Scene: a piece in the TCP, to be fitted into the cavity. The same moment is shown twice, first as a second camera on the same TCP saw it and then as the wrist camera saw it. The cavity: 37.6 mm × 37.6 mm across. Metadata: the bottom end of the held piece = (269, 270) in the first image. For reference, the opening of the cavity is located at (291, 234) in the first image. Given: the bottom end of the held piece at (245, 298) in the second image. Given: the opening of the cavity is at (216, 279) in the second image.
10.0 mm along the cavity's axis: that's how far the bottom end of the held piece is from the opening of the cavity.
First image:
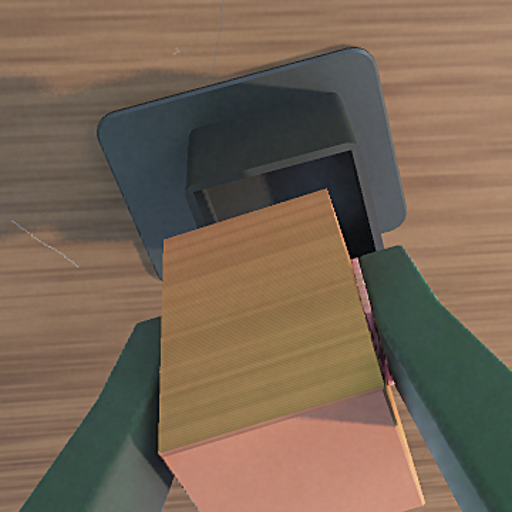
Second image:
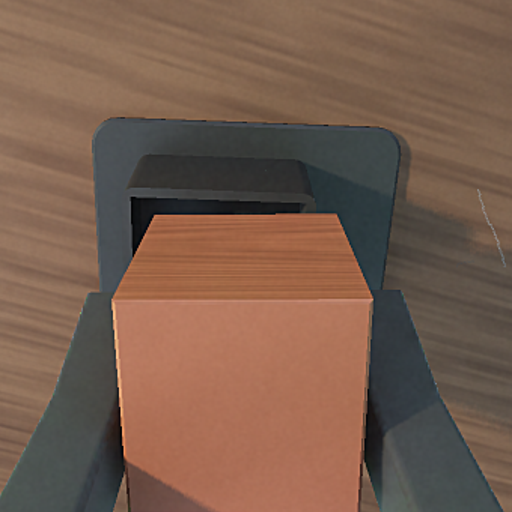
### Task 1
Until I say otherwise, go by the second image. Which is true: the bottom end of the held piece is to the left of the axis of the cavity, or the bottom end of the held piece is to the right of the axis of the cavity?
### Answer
right
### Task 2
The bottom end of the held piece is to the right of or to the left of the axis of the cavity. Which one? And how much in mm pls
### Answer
6.5 mm right
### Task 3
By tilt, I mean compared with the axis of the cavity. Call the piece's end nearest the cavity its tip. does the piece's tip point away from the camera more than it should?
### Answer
yes
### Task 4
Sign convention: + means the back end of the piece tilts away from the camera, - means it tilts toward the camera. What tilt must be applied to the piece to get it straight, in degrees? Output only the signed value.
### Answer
+5
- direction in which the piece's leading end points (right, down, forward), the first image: [-0.13, -0.51, 0.85]
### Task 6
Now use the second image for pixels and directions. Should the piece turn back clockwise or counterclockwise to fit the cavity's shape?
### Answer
clockwise
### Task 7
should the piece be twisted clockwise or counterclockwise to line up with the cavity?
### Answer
clockwise
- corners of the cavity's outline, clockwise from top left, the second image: (130, 196), (306, 203), (294, 354), (135, 349)
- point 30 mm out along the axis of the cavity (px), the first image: (307, 325)
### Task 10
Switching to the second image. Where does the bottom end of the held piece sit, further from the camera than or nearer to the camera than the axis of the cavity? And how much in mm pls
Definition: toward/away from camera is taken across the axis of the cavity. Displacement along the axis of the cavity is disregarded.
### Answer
0.6 mm nearer
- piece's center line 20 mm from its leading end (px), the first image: (280, 340)
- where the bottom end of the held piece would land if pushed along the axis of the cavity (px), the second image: (245, 278)
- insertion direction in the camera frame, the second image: [0.01, -0.45, 0.89]
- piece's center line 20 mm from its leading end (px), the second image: (244, 336)
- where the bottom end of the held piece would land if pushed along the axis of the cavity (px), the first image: (266, 242)
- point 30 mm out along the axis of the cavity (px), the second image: (211, 346)
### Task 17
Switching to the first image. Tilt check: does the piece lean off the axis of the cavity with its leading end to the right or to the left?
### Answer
left
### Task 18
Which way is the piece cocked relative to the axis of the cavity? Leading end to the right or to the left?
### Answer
left
